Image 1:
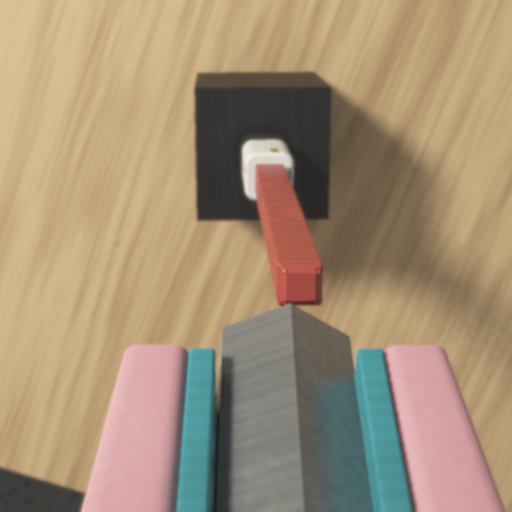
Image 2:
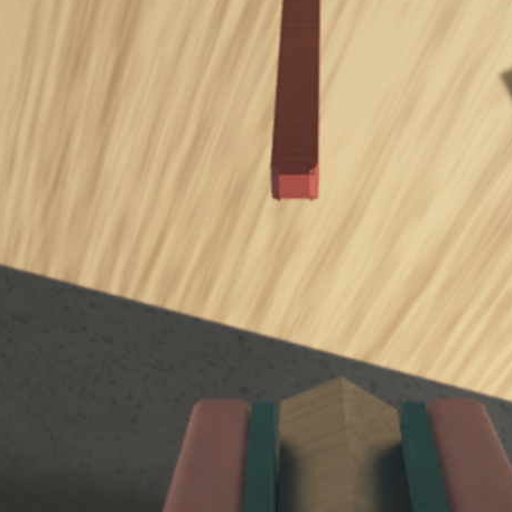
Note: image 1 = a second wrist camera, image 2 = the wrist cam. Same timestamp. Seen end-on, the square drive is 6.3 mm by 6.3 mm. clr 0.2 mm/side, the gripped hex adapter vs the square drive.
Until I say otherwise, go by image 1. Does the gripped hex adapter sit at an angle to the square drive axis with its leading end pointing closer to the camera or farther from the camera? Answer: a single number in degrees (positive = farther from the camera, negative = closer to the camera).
-18
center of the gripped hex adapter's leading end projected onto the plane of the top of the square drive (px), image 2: (334, 215)
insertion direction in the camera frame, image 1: [-0.03, -0.25, 0.97]

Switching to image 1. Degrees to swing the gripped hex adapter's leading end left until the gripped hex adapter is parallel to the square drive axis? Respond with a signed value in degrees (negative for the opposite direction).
6

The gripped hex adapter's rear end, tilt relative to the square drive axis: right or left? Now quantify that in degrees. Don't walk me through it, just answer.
6° left

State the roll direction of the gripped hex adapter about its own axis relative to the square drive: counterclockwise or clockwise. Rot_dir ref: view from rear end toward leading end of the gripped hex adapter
counterclockwise

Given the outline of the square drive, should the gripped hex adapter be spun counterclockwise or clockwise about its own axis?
clockwise

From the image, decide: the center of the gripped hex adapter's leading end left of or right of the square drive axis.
left

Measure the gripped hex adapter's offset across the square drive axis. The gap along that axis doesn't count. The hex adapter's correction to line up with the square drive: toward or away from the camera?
Away

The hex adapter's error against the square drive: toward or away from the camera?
Toward
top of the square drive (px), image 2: (294, 186)
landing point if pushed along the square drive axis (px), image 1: (263, 252)
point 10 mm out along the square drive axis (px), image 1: (308, 312)
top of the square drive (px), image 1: (300, 287)
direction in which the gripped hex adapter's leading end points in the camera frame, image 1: [0.00, -0.55, 0.83]
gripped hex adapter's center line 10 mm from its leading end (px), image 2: (339, 490)
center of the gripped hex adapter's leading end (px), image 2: (335, 432)
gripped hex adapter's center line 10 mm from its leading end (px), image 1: (285, 434)
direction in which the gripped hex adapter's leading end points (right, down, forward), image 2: [0.06, -0.33, 0.94]
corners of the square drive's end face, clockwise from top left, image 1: (282, 269), (319, 268), (319, 304), (281, 305)
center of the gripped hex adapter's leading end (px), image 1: (282, 357)

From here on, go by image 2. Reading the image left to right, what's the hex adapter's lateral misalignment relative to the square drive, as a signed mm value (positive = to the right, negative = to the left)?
+5.3 mm

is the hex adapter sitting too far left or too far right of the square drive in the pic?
too far right
